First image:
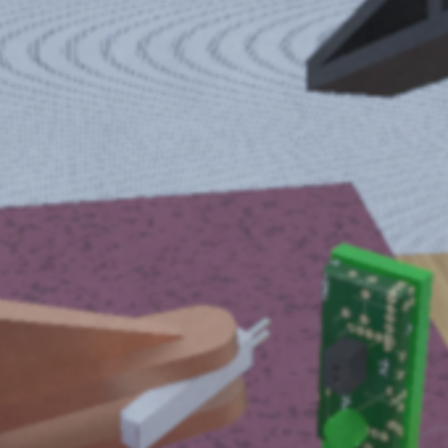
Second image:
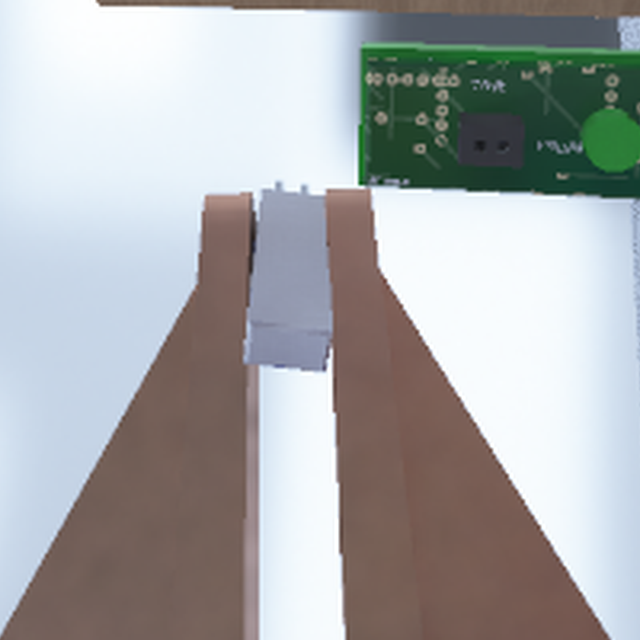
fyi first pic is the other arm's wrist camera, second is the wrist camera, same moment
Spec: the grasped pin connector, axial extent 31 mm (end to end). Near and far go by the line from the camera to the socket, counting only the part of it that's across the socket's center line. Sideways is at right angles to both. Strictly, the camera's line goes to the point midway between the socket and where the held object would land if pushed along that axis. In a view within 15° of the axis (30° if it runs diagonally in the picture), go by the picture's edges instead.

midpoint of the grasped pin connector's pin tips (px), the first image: (267, 326)
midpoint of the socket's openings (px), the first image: (335, 373)
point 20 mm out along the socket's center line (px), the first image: (270, 425)
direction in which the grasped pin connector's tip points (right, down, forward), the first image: [0.66, -0.52, 0.54]
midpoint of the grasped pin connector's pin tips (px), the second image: (291, 185)
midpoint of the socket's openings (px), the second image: (491, 146)
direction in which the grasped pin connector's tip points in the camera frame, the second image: [0.02, -0.32, 0.95]
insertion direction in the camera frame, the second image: [0.16, -0.23, 0.96]
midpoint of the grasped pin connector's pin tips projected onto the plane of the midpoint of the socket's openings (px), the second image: (318, 131)
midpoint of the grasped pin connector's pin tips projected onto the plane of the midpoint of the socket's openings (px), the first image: (345, 271)
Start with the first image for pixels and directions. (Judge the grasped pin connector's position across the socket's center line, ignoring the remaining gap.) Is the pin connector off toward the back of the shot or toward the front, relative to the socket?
Toward the front
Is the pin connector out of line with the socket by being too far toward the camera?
Yes
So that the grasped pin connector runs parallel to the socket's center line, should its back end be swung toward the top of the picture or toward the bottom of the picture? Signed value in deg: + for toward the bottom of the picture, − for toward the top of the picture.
-1.2
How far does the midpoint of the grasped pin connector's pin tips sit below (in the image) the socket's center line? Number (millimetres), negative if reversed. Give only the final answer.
-13.0
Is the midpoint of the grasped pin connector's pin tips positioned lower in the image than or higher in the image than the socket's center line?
higher
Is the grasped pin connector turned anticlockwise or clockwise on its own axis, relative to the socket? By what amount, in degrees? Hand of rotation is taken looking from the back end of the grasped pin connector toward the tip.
clockwise, 7.5°
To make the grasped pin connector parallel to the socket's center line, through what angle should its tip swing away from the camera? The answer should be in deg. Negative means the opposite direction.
9.5
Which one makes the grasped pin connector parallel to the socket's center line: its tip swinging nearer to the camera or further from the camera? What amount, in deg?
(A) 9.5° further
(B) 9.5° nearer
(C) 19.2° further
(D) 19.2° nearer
A
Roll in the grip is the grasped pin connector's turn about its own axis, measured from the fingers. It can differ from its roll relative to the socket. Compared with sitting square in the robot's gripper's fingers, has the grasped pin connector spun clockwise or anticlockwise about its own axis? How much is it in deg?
clockwise, 10.0°
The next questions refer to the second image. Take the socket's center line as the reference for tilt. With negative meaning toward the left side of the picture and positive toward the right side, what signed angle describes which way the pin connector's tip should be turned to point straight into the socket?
+7.9°
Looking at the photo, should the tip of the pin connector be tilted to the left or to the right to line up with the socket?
To the right.
